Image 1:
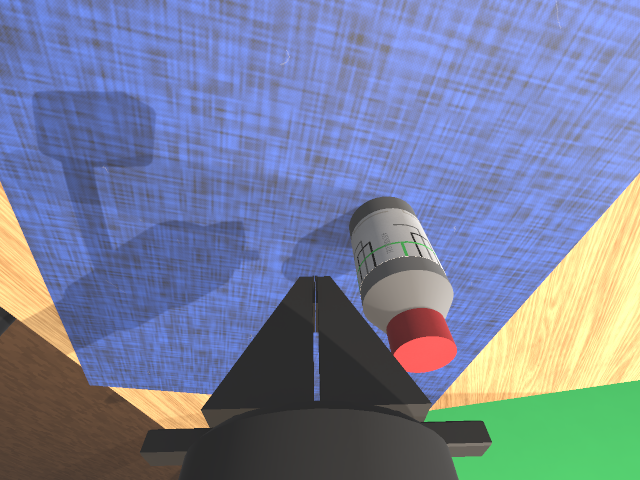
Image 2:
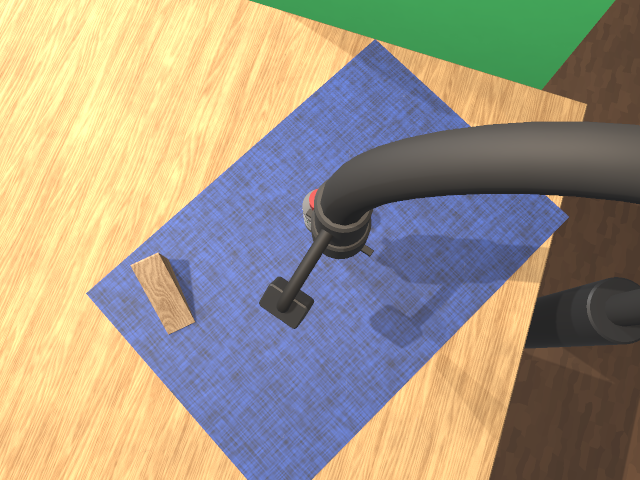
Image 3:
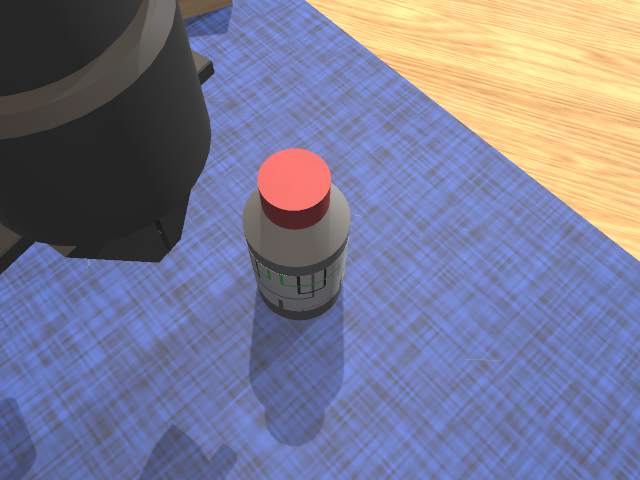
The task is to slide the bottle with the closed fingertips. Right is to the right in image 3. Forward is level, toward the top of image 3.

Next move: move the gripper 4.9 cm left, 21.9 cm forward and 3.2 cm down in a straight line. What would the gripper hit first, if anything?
Nothing
